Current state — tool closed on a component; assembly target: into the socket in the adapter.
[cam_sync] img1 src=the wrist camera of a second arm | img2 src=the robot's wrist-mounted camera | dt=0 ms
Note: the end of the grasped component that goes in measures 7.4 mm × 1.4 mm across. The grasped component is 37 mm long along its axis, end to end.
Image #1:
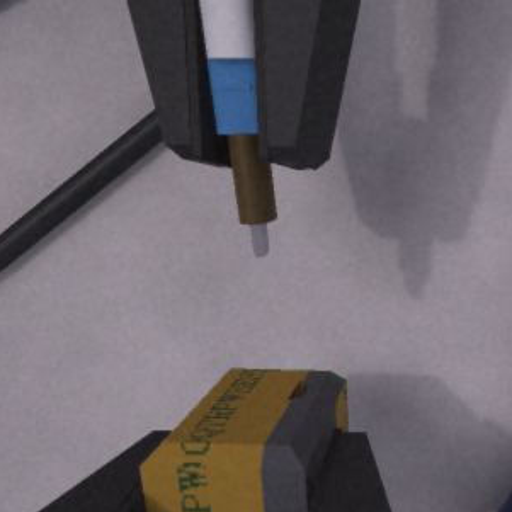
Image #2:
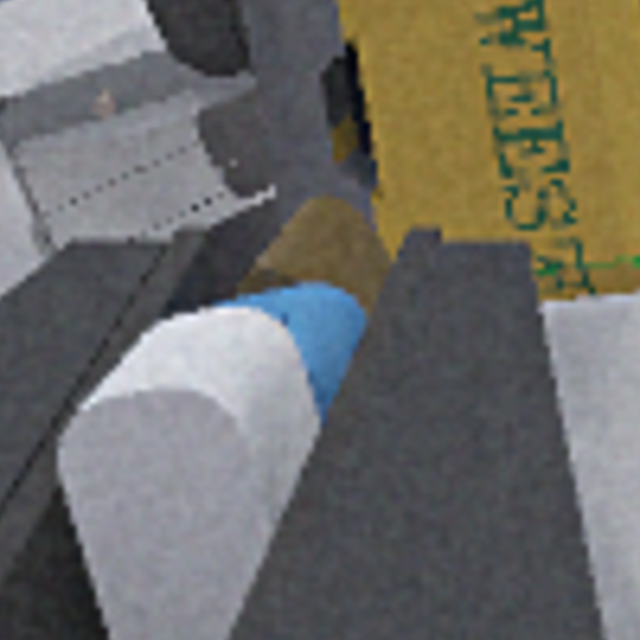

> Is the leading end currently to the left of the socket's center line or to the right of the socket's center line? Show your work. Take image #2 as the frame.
Leading end at (370, 278), socket at (348, 120)
Gap along the axis ≈ 20.7 mm
Pushed straight in, it lands at (455, 172)
Its miss has a component of 103.9 px right
Scale that way ≈ 18.55 px/mm
Offset = 103.9 / 18.55 = 5.6 mm
Answer: right

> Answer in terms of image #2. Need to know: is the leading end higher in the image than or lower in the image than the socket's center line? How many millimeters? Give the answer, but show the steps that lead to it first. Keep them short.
Leading end at (370, 278), socket at (348, 120)
Gap along the axis ≈ 20.7 mm
Pushed straight in, it lands at (455, 172)
Its miss has a component of 53.0 px toward the bottom of the picture
Scale that way ≈ 17.91 px/mm
Offset = 53.0 / 17.91 = 3.0 mm
Answer: 3.0 mm lower

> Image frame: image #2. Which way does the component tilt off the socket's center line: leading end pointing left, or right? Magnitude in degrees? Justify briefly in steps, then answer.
Leading end at (370, 278)
30 mm back along its center line: (228, 497)
If it were straight, that would be at (188, 502)
The difference has a component of 39.6 px right
At about 27.0 px/mm, that's 39.6 / 27.0 = 1.5 mm
Its rear end leans asin(1.5 / 30) = 3° that way, so its leading end points left
Answer: 3 deg left
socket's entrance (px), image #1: (300, 389)
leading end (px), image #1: (263, 254)
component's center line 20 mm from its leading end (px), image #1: (245, 114)
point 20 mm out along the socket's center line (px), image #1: (293, 264)
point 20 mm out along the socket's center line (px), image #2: (250, 216)
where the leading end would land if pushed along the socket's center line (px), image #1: (272, 381)
